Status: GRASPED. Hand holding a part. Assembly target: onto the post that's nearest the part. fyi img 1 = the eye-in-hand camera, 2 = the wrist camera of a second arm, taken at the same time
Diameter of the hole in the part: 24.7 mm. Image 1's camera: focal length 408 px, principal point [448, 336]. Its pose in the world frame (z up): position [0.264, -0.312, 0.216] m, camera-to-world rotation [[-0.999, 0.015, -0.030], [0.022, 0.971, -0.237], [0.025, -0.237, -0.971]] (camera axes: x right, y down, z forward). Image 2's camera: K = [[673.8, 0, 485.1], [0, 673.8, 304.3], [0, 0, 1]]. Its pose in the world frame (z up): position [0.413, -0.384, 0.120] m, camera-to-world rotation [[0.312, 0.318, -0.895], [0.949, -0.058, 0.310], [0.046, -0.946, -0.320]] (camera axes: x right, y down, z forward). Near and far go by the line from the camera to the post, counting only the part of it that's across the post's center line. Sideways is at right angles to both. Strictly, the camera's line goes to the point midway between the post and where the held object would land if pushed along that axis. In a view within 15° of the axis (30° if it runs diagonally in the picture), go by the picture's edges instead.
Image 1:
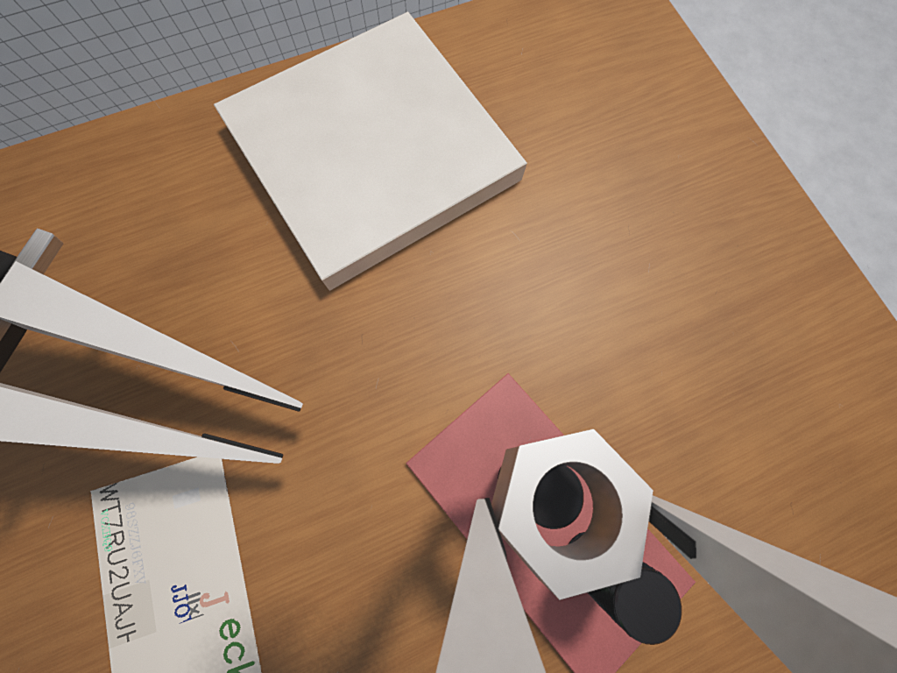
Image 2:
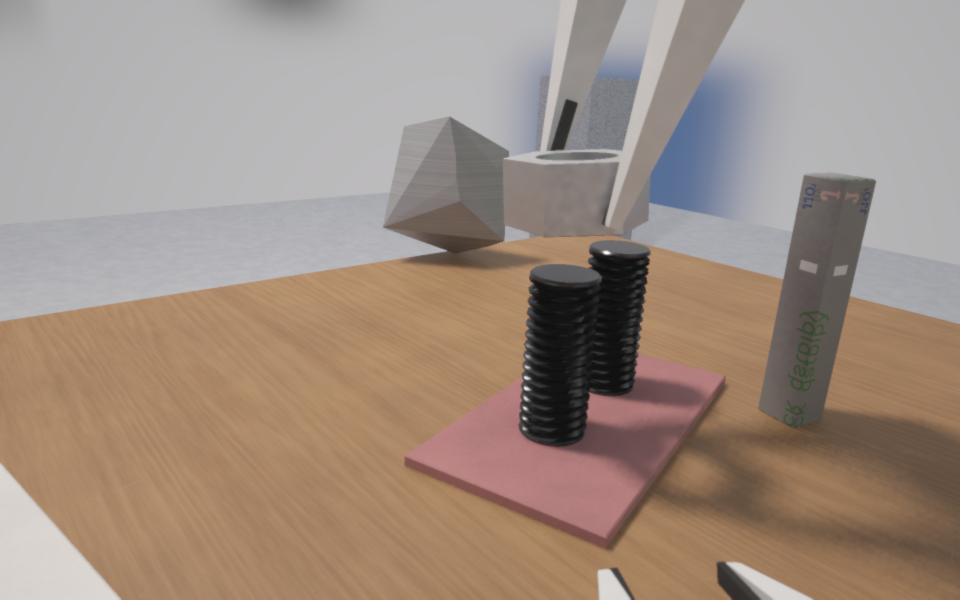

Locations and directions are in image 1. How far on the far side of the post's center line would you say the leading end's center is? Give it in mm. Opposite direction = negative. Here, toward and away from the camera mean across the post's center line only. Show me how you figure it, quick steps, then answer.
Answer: Image 1: leading end at [554, 503], post at [552, 494]
Image 2: leading end at [576, 223], post at [565, 272]
Let g be the gap along the axis, d the offset away from image 1's camera, and s the offset downward in image 1
s ≈ 2.1 mm
In image 1 it looks 1.4 mm out along the axis: 0.29 g + 0.96 d - 0.02 s = 1.4
In image 2 it looks 15.5 mm out along the axis: 0.96 g + 0.27 d - 0.01 s = 15.5
Solving: g = 17.2 mm, d = -3.7 mm
So: -3.7
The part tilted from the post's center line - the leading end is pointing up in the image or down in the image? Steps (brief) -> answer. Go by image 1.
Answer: Leading end at [554, 503]
20 mm back along its center line: [577, 509]
If it were straight, that would be at [575, 514]
The difference has a component of 6.2 px up in the image
At about 3.82 px/mm, that's 6.2 / 3.82 = 1.6 mm
Its tail end leans asin(1.6 / 20) = 5° that way, so its leading end points down in the image
So: down
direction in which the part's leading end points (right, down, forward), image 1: [-0.06, 0.31, 0.95]
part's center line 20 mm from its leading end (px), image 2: [576, 157]
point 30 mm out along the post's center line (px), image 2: [573, 179]
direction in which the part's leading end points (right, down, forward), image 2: [0.03, 0.95, 0.31]
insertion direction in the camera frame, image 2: [-0.05, 0.95, 0.32]
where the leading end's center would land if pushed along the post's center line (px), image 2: [571, 276]
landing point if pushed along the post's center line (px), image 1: [541, 495]
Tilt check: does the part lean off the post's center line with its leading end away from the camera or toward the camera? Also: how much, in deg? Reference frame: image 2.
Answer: 0 deg
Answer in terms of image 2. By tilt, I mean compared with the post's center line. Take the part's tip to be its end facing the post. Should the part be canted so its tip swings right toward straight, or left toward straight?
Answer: Left
